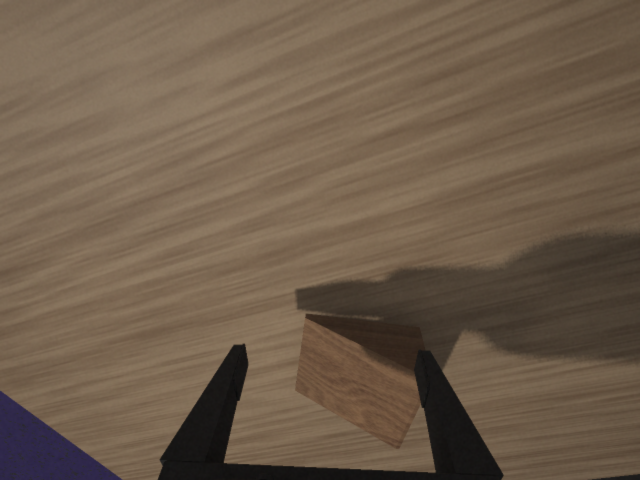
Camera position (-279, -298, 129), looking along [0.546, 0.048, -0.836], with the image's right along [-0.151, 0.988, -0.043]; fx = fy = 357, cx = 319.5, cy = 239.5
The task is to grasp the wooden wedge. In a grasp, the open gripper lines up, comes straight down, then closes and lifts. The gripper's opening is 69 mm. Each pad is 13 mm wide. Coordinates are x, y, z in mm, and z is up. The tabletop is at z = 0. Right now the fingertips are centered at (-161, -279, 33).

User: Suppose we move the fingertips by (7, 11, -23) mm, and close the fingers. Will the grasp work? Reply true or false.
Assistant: false

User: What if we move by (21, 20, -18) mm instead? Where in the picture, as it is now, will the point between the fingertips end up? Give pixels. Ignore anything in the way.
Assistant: (364, 359)

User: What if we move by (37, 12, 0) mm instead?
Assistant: (342, 411)
